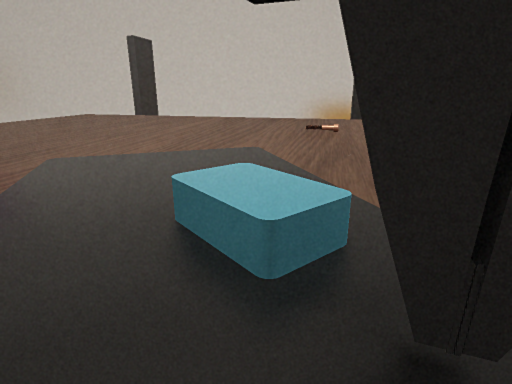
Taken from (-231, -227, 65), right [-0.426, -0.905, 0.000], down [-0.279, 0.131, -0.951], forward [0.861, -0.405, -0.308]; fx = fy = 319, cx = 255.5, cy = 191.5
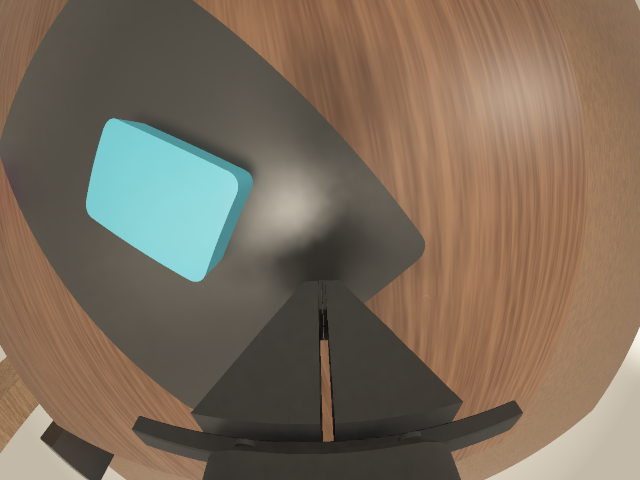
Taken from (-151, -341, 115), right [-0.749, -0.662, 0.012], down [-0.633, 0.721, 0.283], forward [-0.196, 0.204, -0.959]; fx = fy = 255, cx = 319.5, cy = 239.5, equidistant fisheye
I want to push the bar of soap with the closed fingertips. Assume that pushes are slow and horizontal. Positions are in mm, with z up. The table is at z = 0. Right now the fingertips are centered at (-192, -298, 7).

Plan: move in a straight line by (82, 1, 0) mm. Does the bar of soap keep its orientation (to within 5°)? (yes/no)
no
